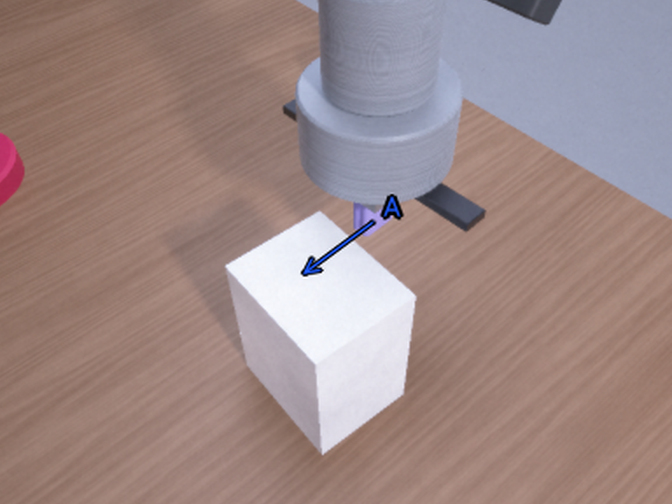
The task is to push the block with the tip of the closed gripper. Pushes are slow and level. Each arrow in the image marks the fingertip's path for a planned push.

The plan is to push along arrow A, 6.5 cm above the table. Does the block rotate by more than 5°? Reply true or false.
true
